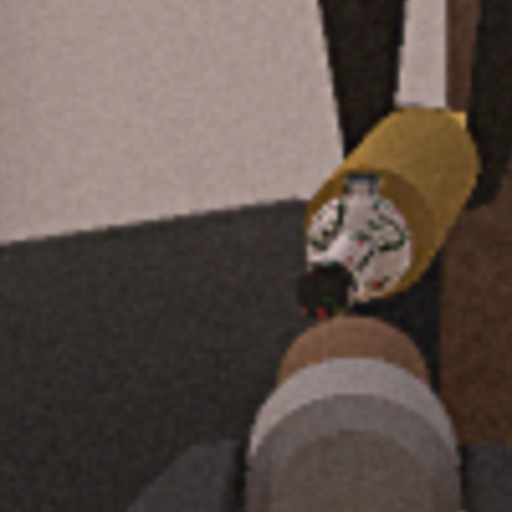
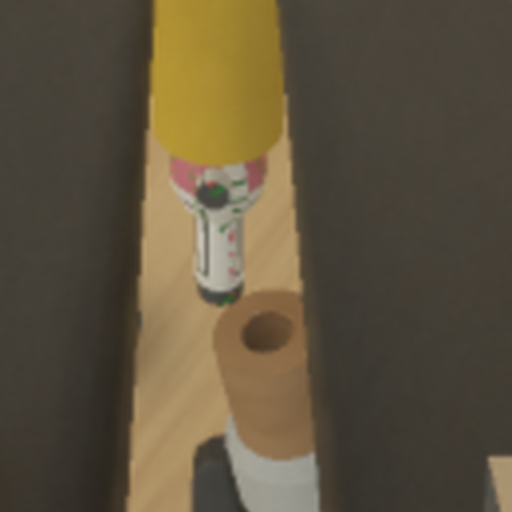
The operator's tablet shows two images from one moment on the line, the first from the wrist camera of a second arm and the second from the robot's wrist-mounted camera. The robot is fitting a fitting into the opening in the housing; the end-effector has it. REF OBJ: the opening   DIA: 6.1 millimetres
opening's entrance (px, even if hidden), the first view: (353, 387)
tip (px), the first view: (323, 293)
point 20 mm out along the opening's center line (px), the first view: (353, 313)
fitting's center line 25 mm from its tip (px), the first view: (375, 224)
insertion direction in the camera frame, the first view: [0.00, 0.31, -0.95]
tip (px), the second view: (220, 288)
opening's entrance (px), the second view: (266, 331)
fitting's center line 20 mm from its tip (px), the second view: (218, 136)
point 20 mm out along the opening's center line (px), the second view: (230, 191)
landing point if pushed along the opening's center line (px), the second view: (241, 367)
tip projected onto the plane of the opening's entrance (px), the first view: (321, 334)
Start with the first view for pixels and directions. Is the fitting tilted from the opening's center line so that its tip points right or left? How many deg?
left, 11.4°
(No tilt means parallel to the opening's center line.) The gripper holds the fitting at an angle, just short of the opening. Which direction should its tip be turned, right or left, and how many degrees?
Right, 11.4 degrees
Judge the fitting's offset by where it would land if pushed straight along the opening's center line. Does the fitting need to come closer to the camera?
No.
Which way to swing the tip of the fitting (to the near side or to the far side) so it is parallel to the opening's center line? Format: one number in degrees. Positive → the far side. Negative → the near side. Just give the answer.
+0.5
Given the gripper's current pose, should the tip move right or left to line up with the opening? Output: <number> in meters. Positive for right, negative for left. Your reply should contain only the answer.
+0.003
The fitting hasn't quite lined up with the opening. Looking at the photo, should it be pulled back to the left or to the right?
It should be pulled back to the right.
